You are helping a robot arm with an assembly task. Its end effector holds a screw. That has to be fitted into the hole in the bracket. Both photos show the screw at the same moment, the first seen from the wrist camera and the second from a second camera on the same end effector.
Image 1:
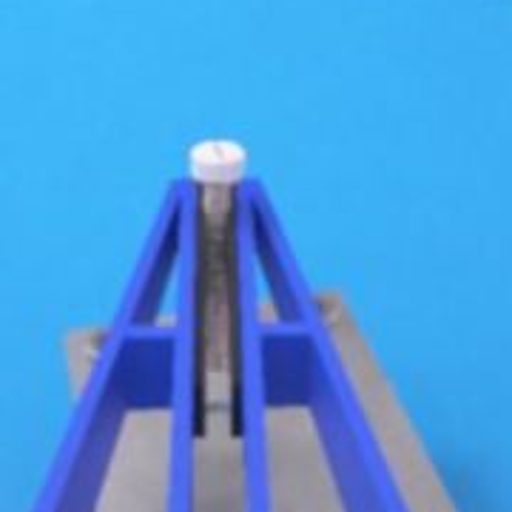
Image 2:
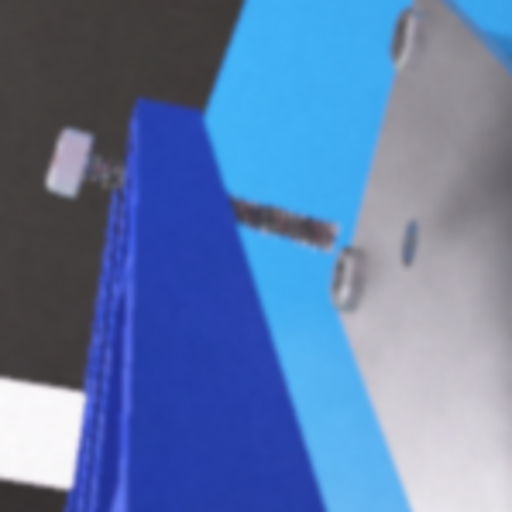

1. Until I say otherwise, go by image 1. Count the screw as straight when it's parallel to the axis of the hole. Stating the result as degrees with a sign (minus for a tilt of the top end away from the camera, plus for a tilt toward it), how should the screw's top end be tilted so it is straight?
+7°
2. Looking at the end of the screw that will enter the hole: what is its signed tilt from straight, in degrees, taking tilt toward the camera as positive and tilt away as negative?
7°
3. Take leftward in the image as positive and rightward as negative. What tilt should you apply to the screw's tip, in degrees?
-2°
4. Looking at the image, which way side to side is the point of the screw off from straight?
Left
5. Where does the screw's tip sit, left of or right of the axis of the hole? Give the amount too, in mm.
0 mm
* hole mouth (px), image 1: (216, 414)
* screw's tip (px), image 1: (214, 369)
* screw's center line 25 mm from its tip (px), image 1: (218, 165)
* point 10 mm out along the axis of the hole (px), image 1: (216, 344)
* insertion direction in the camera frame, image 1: [0.00, 0.94, 0.35]
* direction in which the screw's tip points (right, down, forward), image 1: [-0.02, 0.97, 0.23]
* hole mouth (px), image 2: (409, 243)
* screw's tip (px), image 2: (334, 238)
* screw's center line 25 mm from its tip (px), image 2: (73, 163)
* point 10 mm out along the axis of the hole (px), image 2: (306, 224)
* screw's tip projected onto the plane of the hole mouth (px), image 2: (410, 252)
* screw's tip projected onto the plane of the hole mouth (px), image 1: (214, 421)
